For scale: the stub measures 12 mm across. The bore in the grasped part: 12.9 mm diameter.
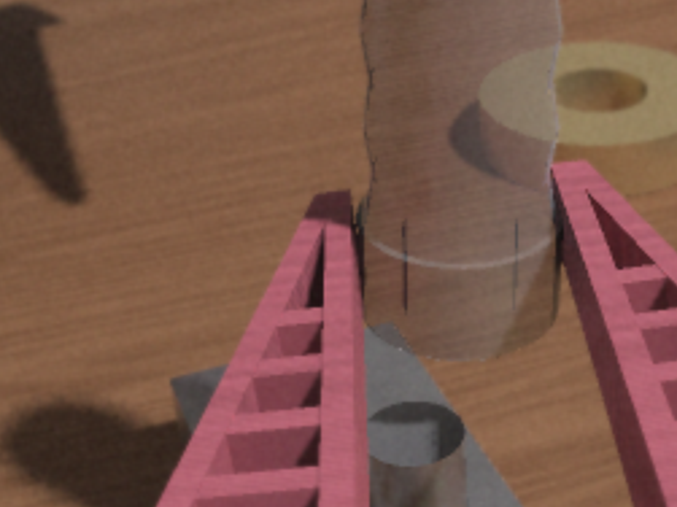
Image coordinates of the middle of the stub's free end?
(412, 432)
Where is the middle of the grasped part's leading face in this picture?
(459, 303)
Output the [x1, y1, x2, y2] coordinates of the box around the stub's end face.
[361, 401, 464, 466]
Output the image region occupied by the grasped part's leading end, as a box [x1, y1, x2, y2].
[359, 250, 558, 362]
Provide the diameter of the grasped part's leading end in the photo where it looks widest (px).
199 px
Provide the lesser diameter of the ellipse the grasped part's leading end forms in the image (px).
112 px
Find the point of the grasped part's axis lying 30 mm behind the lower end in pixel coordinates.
(460, 66)
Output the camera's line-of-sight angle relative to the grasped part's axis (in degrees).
56°
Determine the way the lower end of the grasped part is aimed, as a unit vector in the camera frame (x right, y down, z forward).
[0.04, 0.90, 0.43]
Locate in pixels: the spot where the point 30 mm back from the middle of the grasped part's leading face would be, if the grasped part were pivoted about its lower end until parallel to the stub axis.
(448, 66)
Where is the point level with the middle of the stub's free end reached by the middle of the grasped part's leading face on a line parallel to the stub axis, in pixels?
(462, 384)
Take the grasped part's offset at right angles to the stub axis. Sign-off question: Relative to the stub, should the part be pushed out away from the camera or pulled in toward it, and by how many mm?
In toward the camera, 9 mm
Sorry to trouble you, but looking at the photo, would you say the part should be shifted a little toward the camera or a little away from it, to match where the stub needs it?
toward
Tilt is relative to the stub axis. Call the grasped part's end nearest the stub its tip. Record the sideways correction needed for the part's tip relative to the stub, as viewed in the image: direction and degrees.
Right, 3°
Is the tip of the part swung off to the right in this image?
No.
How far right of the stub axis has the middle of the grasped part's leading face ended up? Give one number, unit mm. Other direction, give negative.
6
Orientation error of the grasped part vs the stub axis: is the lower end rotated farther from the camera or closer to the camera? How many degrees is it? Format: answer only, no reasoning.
0°
